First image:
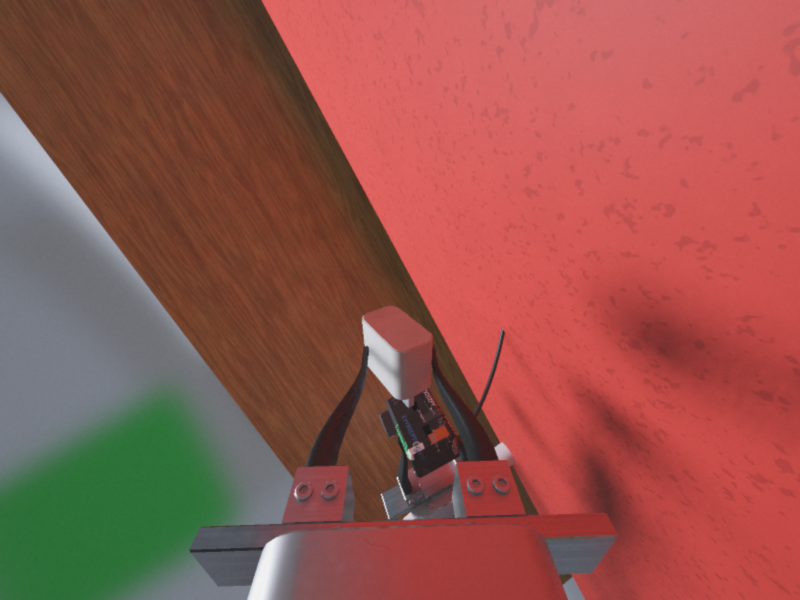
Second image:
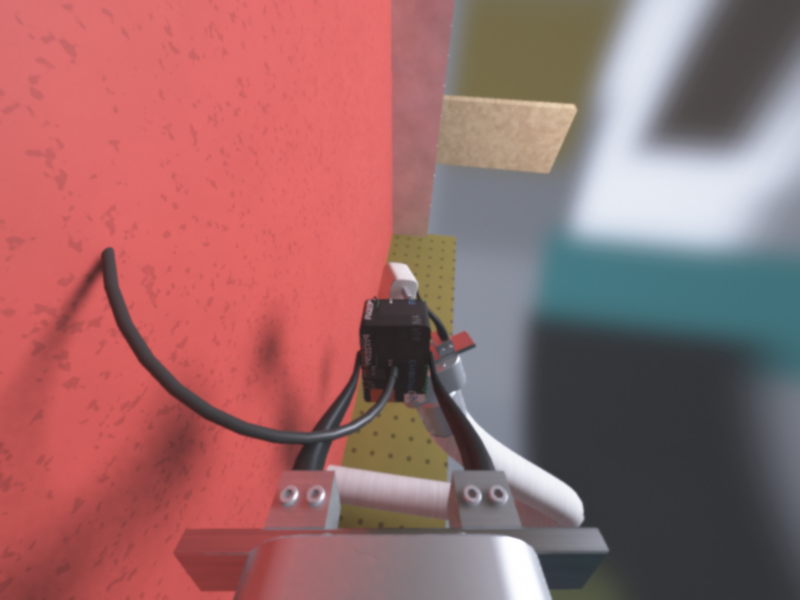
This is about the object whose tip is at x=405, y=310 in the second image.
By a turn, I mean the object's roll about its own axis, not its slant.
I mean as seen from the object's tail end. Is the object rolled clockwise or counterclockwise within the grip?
Counterclockwise
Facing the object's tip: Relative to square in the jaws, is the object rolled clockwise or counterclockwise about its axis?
Clockwise
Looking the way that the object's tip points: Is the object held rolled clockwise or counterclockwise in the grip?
Counterclockwise
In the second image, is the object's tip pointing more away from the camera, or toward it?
Toward
